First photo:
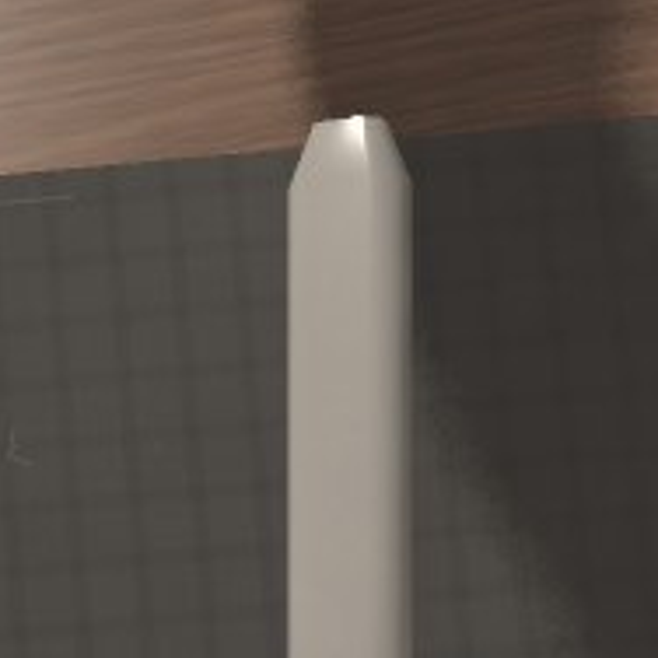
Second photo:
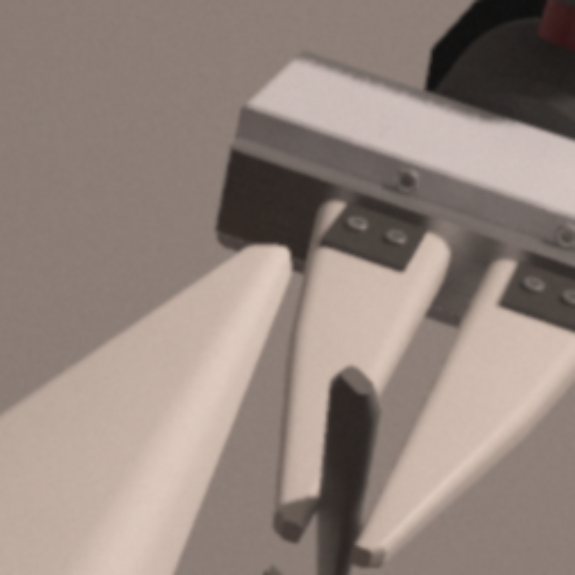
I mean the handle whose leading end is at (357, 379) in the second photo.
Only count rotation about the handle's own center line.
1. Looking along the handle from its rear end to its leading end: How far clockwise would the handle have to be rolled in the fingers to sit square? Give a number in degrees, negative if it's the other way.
+25.9
